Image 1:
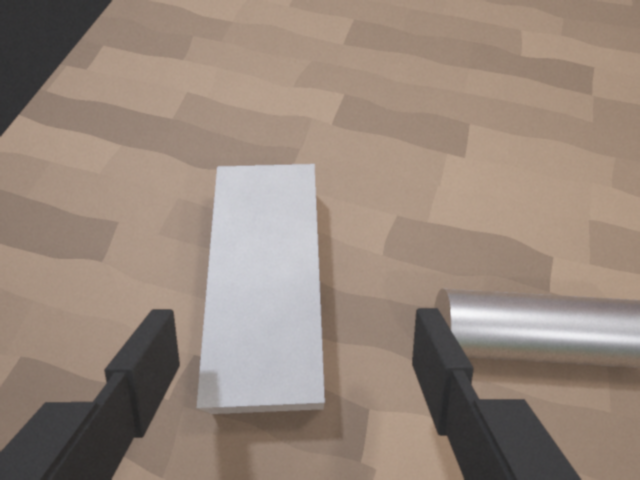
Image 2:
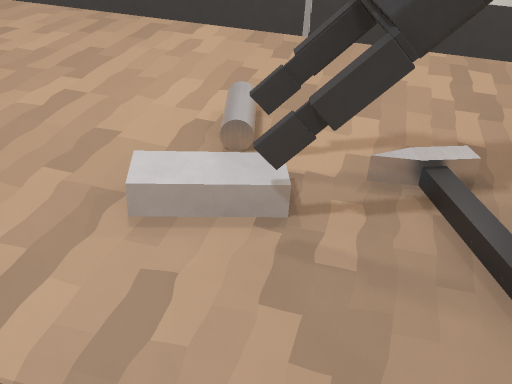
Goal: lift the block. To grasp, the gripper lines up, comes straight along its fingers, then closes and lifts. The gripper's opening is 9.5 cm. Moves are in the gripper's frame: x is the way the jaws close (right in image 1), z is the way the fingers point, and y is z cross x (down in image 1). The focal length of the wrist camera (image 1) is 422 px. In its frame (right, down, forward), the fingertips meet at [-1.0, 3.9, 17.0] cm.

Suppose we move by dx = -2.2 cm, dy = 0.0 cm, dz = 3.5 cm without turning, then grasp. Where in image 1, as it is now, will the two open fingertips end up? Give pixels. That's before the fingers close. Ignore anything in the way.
[154, 299] and [352, 298]

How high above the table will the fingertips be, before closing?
3.5 cm

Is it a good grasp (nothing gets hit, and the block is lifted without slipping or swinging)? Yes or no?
Yes
